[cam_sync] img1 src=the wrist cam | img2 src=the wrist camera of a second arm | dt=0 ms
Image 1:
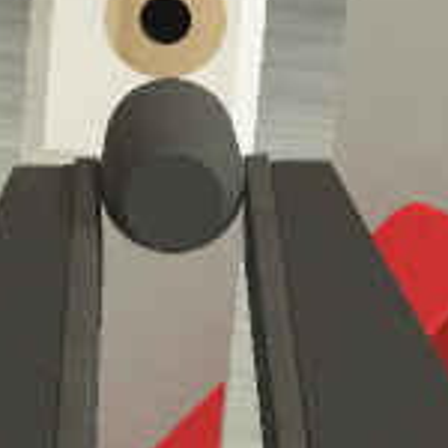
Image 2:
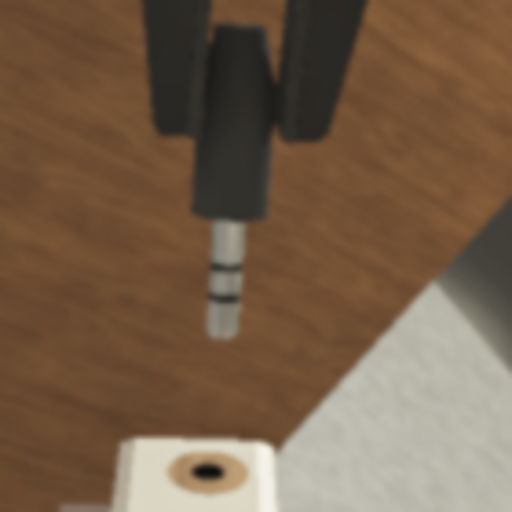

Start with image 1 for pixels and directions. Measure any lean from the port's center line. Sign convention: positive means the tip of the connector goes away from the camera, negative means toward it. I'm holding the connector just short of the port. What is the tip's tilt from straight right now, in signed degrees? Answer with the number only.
9

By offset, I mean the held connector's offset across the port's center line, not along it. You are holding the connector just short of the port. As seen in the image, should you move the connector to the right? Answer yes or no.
No

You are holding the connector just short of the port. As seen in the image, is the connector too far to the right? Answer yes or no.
Yes

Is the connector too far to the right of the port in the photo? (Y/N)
Y

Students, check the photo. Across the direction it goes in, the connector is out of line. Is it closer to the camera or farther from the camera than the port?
Farther
